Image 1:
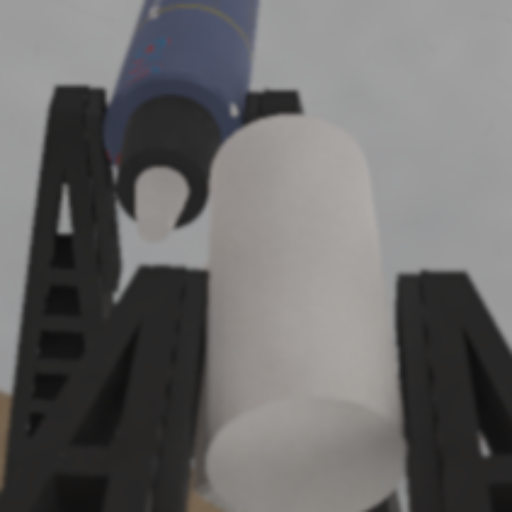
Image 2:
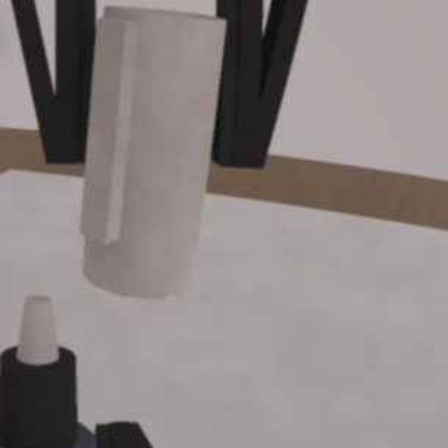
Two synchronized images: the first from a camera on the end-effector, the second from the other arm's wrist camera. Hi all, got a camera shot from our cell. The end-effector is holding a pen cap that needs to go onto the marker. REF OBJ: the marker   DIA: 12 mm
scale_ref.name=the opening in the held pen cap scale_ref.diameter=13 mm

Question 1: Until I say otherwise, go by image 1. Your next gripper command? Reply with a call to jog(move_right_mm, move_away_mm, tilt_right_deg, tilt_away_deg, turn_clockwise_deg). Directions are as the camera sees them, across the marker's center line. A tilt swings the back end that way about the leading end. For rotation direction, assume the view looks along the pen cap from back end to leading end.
jog(-13.5, 9.2, -4, -8, 0)
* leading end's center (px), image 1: [289, 178]
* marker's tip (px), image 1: [153, 228]
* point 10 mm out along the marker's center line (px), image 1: [142, 280]
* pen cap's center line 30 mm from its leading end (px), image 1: [302, 391]
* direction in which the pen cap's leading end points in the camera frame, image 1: [-0.03, -0.56, 0.83]
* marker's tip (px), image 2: [37, 299]
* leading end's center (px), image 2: [137, 275]
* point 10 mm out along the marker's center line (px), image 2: [38, 227]
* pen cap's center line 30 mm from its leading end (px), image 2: [159, 71]
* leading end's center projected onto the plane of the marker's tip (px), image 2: [136, 284]
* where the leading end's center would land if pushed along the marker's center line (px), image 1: [289, 171]
